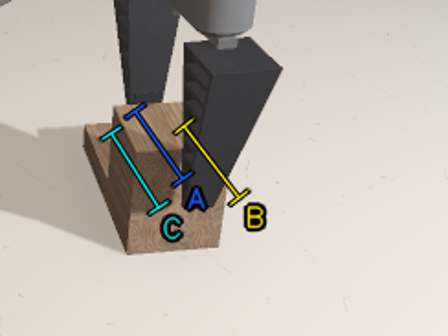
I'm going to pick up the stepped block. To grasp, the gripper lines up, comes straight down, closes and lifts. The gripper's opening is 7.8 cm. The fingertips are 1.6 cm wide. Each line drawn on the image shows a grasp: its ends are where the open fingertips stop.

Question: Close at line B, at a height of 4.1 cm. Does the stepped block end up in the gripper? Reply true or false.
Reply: true
